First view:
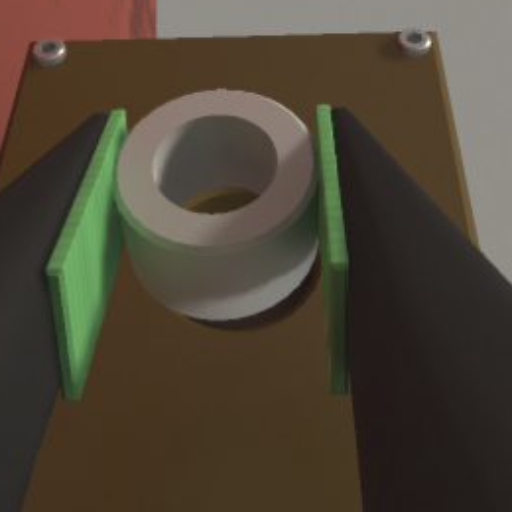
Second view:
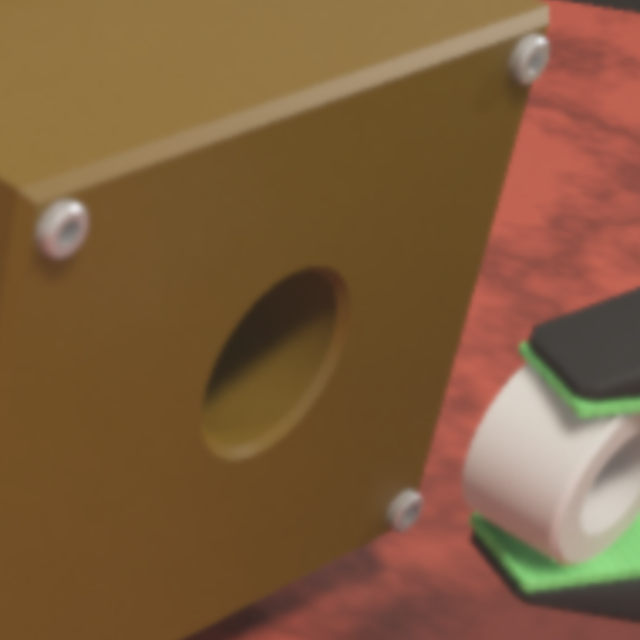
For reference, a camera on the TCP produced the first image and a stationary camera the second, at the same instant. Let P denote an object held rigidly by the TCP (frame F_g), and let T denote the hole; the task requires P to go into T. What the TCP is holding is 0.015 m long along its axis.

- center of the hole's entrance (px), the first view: (236, 253)
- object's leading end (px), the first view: (223, 232)
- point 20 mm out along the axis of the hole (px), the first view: (228, 177)
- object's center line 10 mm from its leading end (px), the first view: (218, 185)
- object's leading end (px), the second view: (525, 428)
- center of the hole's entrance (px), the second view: (277, 364)
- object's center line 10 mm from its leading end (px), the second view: (589, 466)
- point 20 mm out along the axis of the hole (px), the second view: (395, 436)
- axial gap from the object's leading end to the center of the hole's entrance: 29 mm
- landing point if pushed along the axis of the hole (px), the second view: (353, 328)
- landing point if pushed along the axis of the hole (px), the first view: (237, 341)
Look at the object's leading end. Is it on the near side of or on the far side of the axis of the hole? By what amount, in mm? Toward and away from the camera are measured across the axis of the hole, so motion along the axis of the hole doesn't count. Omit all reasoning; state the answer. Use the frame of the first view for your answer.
15 mm to the near side
